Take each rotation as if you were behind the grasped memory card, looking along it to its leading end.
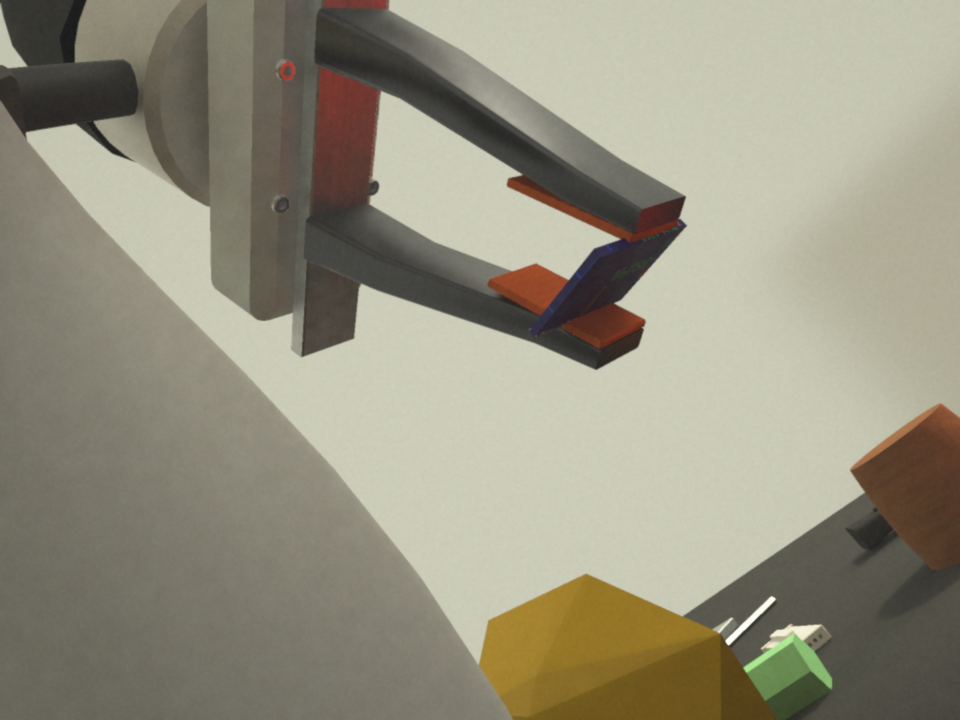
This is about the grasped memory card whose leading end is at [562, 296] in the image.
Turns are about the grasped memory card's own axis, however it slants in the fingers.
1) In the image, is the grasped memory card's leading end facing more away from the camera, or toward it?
Toward
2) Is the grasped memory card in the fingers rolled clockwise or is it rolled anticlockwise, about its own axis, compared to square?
Anticlockwise
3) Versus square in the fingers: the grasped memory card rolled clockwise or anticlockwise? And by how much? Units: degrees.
Anticlockwise, 24°
